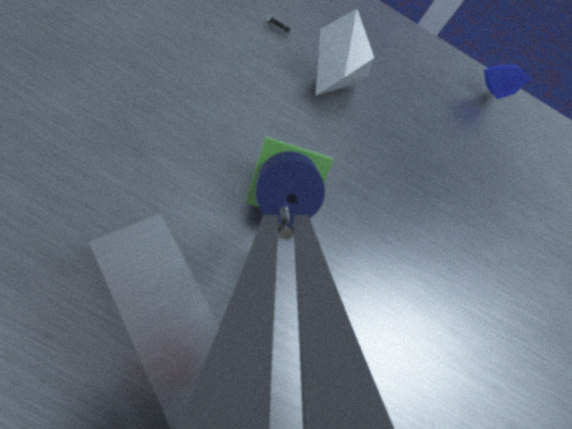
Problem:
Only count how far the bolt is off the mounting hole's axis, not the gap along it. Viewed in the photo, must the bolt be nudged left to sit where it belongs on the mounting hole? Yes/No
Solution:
No
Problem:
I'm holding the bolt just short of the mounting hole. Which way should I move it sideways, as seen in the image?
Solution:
Right.
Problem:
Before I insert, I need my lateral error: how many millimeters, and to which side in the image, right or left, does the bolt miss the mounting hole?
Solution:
3.9 mm, left
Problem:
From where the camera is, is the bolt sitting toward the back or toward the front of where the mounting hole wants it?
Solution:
back
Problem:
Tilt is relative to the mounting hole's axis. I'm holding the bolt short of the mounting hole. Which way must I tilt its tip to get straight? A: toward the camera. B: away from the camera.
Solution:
B
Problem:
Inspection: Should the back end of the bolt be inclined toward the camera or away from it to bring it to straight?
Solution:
The back end should be inclined 4° toward the camera.
